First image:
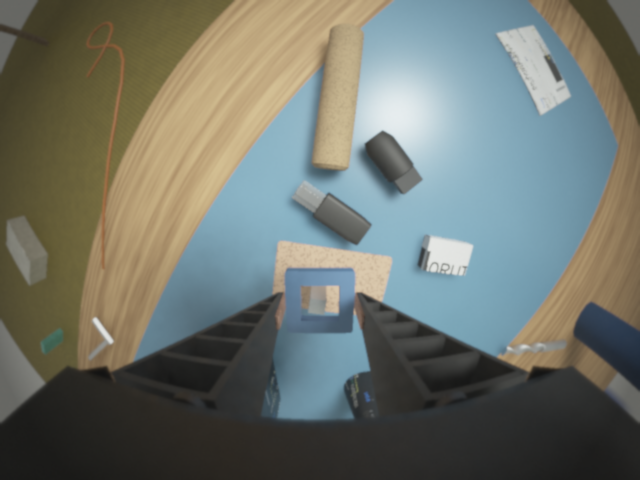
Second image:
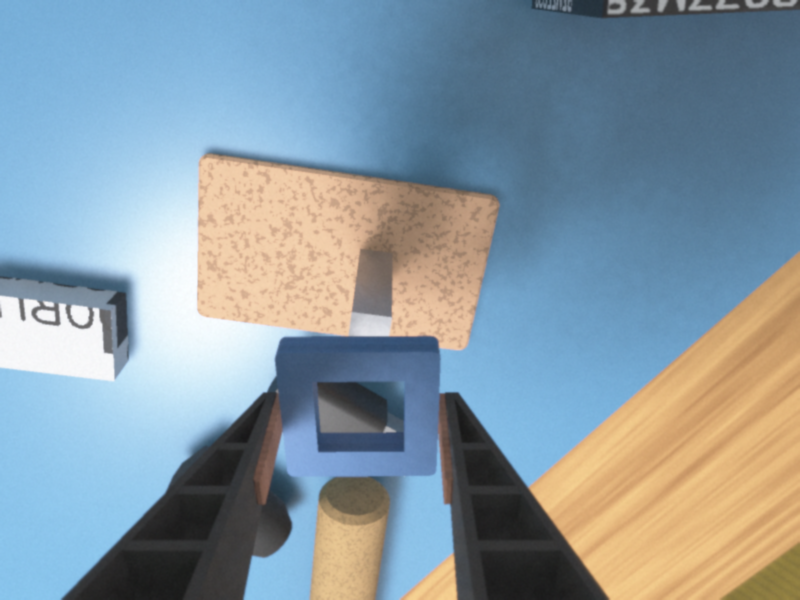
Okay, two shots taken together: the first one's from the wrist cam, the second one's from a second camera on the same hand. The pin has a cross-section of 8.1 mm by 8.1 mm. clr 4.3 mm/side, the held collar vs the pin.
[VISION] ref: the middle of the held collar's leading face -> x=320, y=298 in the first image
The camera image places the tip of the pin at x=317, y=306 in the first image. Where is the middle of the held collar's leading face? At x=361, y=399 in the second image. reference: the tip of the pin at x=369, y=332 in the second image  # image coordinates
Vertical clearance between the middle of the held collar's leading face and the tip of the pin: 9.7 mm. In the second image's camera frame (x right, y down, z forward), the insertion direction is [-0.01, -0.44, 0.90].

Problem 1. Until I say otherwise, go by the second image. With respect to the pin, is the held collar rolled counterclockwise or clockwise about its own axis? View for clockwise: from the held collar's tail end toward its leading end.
counterclockwise

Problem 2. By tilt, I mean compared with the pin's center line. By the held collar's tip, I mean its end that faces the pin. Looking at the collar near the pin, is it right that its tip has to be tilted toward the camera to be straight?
No

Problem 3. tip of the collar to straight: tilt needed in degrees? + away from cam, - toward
+3°

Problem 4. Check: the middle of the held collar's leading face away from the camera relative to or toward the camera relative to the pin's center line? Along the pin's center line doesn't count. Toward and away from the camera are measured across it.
away

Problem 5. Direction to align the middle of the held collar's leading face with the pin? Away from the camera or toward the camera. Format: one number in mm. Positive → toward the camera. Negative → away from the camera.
9
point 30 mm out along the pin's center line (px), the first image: x=316, y=342
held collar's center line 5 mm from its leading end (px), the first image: x=319, y=303
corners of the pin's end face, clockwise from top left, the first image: x=310, y=298, x=326, y=300, x=324, y=314, x=308, y=312
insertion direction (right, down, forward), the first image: [0.01, -0.23, 0.97]
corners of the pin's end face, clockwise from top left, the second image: x=351, y=312, x=392, y=317, x=386, y=352, x=346, y=347
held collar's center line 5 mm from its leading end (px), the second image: x=360, y=415
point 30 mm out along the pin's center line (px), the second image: x=362, y=423
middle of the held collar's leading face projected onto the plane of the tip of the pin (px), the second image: x=363, y=372
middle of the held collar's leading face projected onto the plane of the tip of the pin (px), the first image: x=320, y=289

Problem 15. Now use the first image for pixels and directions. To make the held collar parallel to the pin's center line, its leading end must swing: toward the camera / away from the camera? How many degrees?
toward, 3°

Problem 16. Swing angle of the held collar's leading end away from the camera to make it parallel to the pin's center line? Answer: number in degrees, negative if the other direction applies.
-3
